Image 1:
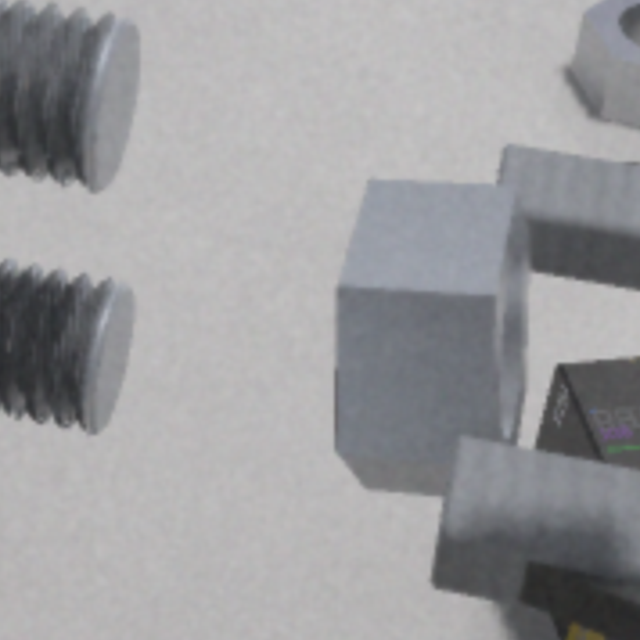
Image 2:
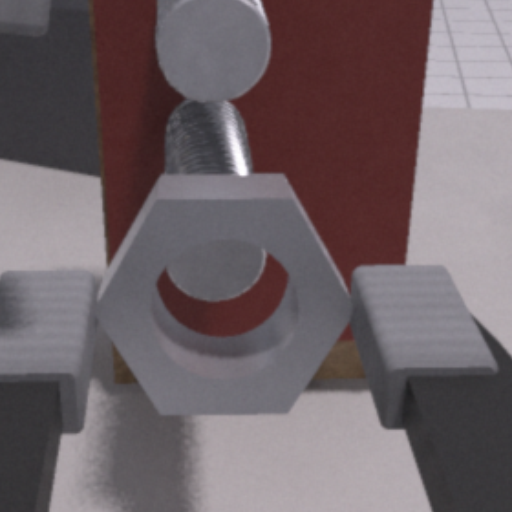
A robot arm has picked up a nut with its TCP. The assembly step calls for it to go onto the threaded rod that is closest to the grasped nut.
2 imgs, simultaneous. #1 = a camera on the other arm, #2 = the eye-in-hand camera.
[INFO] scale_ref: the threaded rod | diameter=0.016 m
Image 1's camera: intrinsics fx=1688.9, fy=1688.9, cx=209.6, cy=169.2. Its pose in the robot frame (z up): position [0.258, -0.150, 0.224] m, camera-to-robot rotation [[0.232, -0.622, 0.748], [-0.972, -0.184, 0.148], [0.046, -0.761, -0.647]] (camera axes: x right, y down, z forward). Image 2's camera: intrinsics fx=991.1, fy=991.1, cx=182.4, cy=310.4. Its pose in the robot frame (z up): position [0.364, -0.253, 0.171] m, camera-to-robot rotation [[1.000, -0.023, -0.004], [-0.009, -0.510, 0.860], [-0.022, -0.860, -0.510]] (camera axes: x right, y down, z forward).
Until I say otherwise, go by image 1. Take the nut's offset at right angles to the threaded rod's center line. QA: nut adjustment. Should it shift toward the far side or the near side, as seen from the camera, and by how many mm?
Far side, 7.4 mm
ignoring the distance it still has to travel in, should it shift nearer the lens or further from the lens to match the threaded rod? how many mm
further from the lens, 7.4 mm
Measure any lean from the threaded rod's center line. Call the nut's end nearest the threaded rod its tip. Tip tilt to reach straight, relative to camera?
9.2° toward the camera.
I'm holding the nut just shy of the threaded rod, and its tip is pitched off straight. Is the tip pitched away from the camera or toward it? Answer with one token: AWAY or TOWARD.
AWAY
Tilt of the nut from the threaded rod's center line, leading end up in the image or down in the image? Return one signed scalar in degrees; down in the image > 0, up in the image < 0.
+6.9
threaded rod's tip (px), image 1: [115, 359]
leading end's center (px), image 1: [365, 335]
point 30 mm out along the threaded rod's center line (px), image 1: [415, 422]
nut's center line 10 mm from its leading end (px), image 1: [472, 343]
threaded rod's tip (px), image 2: [215, 258]
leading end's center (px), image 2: [221, 275]
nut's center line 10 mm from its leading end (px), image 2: [223, 300]
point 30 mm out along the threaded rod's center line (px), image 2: [224, 369]
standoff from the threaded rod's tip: 0.0240 m
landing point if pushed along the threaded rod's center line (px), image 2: [214, 196]
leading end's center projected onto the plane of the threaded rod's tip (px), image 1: [116, 285]
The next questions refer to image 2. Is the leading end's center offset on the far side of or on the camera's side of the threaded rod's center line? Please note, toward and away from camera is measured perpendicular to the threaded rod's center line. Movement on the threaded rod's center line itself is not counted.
camera's side
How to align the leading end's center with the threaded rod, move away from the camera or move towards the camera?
away
